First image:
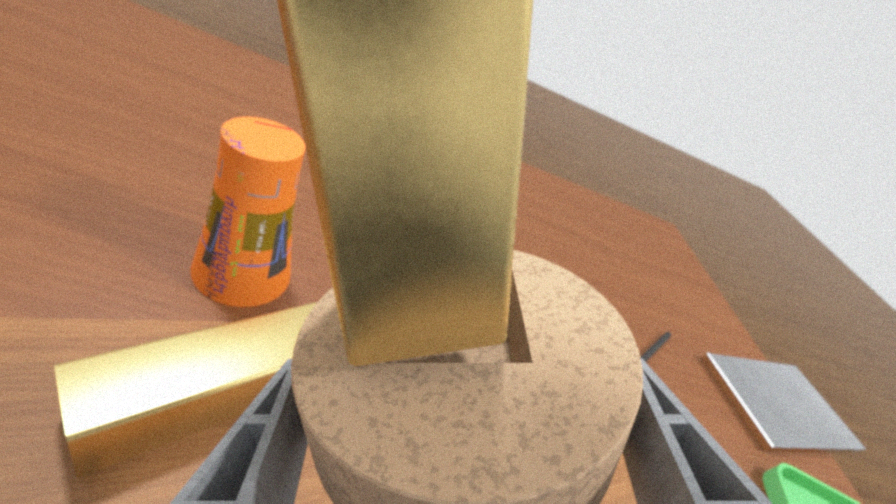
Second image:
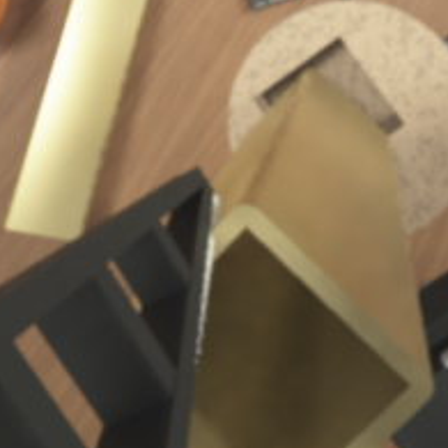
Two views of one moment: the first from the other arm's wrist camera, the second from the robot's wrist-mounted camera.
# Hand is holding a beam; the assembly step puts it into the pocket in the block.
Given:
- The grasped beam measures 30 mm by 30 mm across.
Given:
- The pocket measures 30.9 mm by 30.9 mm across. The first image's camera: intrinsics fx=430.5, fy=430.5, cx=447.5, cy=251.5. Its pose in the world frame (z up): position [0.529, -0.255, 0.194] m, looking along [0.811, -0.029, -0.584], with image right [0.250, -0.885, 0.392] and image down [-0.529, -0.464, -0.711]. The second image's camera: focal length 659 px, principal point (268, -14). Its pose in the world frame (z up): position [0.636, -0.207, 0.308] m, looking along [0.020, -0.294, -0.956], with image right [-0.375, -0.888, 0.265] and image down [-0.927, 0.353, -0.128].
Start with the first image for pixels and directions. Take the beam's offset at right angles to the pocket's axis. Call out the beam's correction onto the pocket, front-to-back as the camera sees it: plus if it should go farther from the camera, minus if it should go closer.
+3.3 mm
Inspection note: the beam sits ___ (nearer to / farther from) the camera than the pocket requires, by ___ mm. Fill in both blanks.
Nearer to, 3.3 mm
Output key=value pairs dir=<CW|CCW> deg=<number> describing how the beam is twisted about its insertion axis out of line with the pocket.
dir=CCW deg=11
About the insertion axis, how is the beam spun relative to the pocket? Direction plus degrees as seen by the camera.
CCW 11°
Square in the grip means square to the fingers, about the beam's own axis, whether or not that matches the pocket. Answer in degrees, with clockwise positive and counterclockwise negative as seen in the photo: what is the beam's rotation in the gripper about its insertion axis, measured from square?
-21°
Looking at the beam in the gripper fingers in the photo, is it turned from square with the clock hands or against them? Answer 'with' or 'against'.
against
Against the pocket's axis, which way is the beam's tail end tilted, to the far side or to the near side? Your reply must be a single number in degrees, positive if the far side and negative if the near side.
1
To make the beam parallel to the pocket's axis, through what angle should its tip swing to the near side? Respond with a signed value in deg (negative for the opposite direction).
-1
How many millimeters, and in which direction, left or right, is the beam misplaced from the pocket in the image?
7.1 mm, left
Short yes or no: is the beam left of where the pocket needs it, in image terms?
Yes
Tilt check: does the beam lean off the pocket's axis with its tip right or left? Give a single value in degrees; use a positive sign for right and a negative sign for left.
1
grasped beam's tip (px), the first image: (419, 303)
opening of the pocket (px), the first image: (452, 310)
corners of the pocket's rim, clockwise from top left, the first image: (391, 270), (512, 270), (532, 363), (373, 363)
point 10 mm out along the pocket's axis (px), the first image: (452, 274)
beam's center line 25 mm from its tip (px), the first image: (412, 195)
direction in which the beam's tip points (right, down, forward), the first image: [0.01, 0.84, 0.54]
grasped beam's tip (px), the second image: (314, 139)
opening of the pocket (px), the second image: (328, 111)
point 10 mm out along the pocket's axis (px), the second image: (327, 119)
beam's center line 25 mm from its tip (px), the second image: (308, 166)
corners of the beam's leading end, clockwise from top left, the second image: (311, 63), (392, 138), (318, 215), (239, 140)
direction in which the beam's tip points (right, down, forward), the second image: [0.13, -0.02, 0.99]
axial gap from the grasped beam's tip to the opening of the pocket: 4.9 mm
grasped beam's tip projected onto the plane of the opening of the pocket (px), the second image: (315, 135)
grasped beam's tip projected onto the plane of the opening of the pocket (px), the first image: (420, 321)
